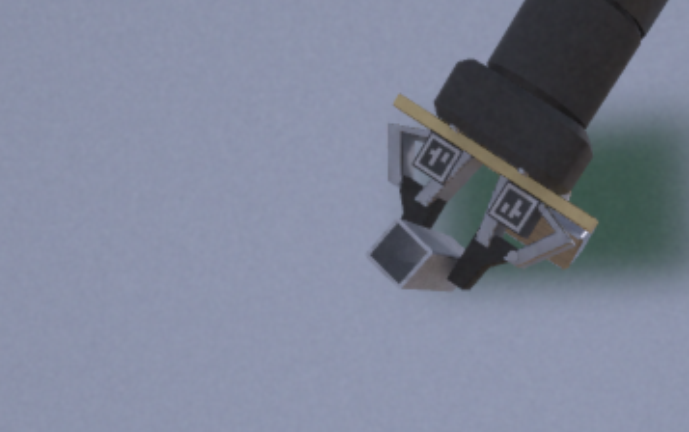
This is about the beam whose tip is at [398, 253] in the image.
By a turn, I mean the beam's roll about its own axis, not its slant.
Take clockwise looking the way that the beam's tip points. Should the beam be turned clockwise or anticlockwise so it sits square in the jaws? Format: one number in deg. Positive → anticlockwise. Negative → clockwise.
-10
